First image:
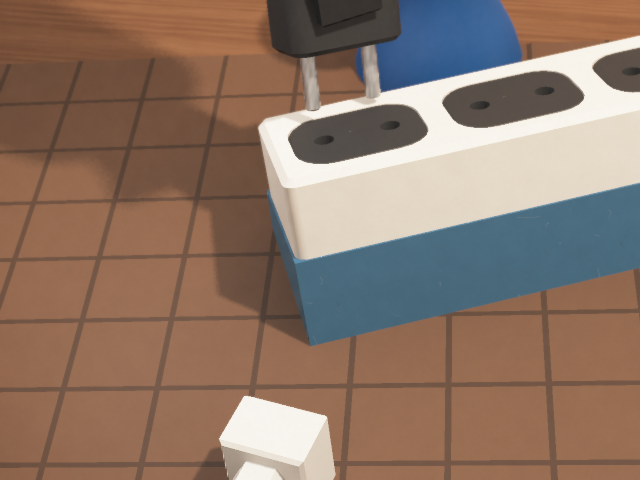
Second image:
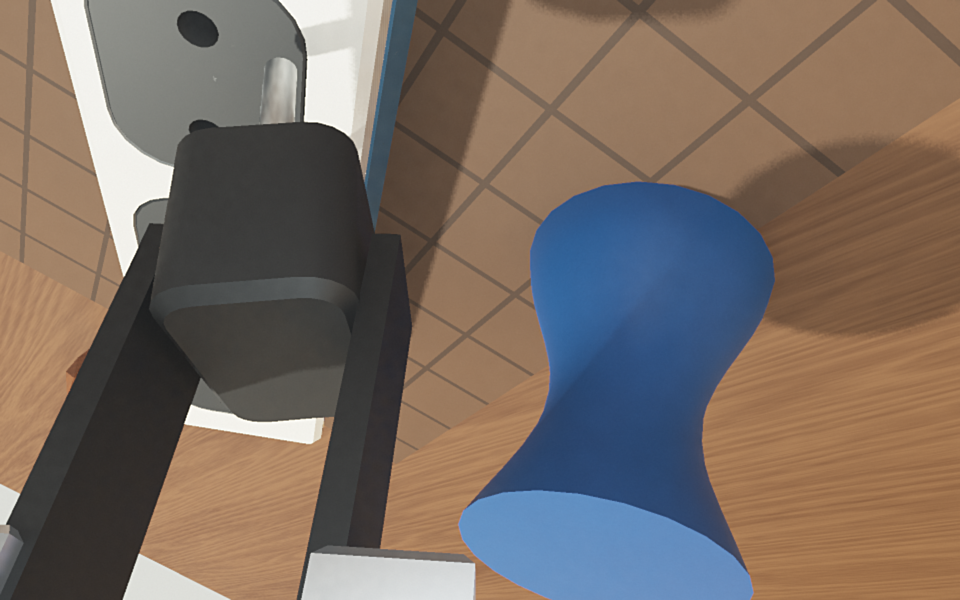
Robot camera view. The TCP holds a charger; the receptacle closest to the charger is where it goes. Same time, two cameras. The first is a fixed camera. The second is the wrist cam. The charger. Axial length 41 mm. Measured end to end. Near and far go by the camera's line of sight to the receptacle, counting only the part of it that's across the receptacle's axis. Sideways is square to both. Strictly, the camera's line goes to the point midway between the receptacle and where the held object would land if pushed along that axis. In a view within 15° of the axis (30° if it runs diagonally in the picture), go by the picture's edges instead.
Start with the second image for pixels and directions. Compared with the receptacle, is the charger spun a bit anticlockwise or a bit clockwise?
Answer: anticlockwise
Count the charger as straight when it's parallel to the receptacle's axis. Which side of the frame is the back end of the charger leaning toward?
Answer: Right
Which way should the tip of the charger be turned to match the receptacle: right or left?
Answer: Right
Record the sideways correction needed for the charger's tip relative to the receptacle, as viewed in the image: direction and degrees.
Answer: Right, 11°
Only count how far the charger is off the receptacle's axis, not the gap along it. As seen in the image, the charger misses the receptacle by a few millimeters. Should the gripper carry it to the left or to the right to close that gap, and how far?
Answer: To the left, 14 mm
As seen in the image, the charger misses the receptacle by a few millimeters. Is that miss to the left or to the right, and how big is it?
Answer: To the right, 14 mm
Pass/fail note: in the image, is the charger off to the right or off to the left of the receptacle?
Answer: Off to the right
